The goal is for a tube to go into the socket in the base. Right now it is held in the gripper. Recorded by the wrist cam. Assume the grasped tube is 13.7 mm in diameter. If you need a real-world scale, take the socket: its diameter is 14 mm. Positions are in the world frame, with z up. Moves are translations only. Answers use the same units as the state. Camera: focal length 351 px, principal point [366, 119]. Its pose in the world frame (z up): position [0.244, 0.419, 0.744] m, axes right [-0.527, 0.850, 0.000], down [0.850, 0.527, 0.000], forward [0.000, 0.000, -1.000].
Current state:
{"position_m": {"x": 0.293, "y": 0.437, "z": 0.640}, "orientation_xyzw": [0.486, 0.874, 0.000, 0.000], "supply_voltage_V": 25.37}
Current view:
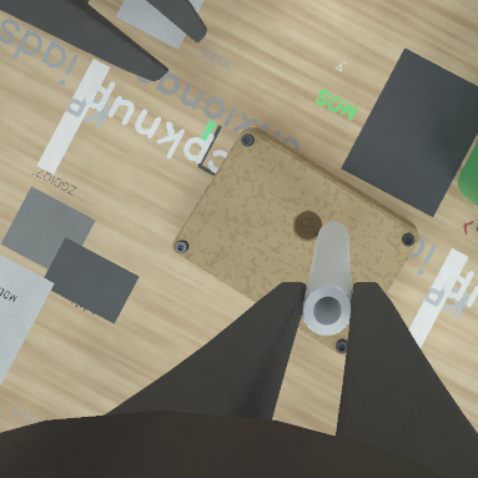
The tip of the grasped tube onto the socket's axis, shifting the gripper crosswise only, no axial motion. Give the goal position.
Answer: {"x": 0.300, "y": 0.425, "z": 0.640}
